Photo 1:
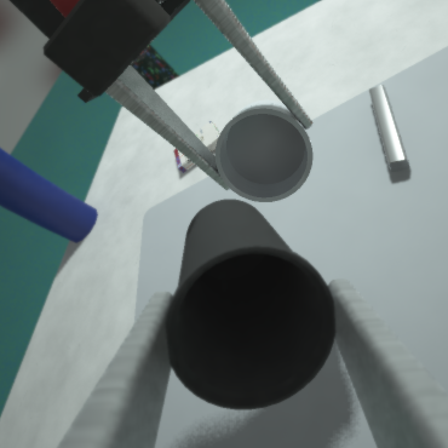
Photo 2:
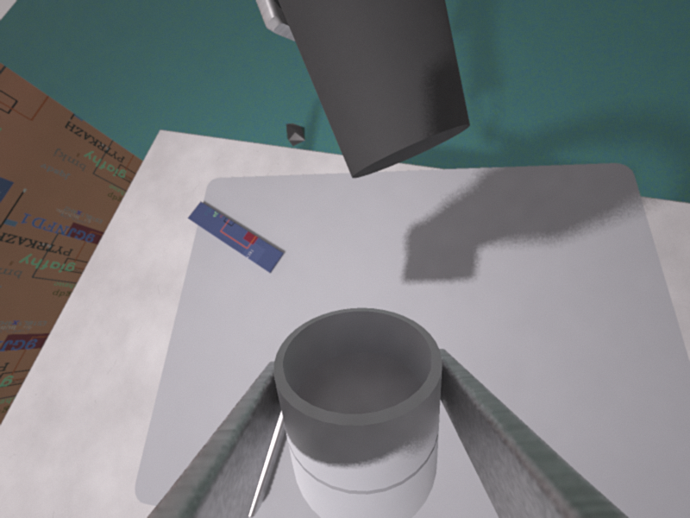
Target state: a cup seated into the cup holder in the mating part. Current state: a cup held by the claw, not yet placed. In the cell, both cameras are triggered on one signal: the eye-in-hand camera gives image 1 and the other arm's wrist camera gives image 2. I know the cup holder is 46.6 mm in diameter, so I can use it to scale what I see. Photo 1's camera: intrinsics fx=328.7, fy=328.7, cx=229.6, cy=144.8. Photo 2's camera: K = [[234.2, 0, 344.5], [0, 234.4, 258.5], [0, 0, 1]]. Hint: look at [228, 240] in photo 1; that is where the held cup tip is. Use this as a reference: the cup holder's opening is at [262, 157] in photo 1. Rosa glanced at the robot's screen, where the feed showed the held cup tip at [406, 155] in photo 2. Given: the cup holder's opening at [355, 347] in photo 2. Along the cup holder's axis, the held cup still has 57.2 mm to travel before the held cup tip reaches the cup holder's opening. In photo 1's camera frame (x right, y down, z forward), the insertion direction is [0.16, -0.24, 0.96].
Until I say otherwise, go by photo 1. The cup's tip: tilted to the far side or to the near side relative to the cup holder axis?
Far side
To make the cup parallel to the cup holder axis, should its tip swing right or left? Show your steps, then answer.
Tip at [228, 240]
50 mm back along its center line: [251, 325]
If it were straight, that would be at [194, 349]
The difference has a component of 49.1 px right
At about 4.29 px/mm, that's 49.1 / 4.29 = 11.4 mm
Its tail end leans asin(11.4 / 50) = 13° that way, so its tip points left
Final answer: Right
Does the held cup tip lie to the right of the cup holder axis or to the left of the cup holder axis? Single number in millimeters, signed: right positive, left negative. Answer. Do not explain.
-5.0
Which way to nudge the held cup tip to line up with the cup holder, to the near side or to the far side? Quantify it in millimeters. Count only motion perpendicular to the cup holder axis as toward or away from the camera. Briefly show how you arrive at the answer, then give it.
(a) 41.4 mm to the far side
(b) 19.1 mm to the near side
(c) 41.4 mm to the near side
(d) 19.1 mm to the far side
Photo 1: tip at [228, 240], cup holder at [262, 157]
Photo 2: tip at [406, 155], cup holder at [355, 347]
Let g be the gap along the axis, d the offset away from photo 1's camera, and s the offset to the right in photo 1
s ≈ -5.0 mm
In photo 1 it looks 34.1 mm out along the axis: 0.28 g + 0.96 d + 0.05 s = 34.1
In photo 2 it looks 49.3 mm out along the axis: 0.79 g + 0.35 d + 0.5 s = 49.3
Solving: g = 57.1 mm, d = 19.1 mm
Final answer: b
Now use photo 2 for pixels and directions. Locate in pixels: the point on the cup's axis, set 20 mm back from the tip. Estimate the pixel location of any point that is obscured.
[382, 79]
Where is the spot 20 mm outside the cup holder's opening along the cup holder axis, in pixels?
[351, 291]
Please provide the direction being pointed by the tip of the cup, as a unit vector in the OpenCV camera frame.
[0.37, 0.91, 0.20]
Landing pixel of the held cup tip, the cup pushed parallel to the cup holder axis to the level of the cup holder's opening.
[406, 331]
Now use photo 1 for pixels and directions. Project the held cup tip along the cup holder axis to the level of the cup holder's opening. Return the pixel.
[245, 186]
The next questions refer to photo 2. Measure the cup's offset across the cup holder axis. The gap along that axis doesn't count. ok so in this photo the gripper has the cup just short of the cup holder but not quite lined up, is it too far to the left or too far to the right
too far to the right
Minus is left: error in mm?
17.3 mm
